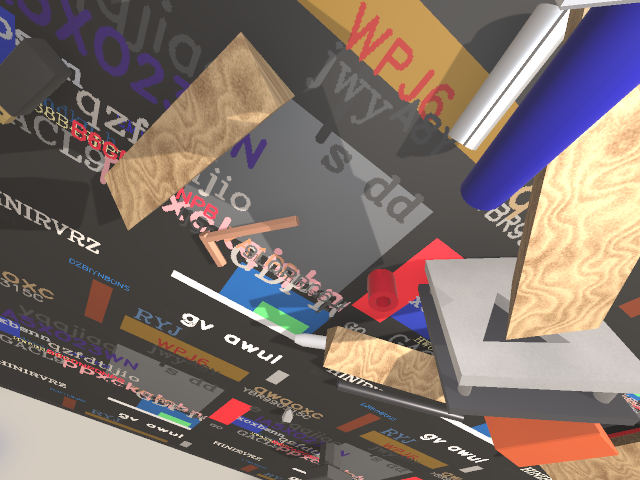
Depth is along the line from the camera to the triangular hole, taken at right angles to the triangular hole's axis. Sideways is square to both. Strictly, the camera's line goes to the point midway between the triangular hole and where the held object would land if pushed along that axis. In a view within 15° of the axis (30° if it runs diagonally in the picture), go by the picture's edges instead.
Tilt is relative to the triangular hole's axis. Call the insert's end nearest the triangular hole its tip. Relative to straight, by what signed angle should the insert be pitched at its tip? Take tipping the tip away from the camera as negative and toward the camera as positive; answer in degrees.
+8°
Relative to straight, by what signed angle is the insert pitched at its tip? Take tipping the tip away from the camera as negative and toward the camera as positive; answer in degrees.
-8°
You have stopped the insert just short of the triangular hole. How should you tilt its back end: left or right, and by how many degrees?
Right, 4°
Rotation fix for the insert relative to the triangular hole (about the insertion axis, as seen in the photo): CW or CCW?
CW
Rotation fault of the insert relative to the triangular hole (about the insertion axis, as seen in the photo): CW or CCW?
CCW
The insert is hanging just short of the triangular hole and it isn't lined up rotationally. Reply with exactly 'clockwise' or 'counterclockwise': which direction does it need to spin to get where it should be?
clockwise
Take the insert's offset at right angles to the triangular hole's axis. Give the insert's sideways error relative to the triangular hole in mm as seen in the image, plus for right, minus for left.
+5.1 mm
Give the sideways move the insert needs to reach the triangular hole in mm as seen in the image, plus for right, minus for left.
-5.1 mm
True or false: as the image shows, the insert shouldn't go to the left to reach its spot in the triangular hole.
False
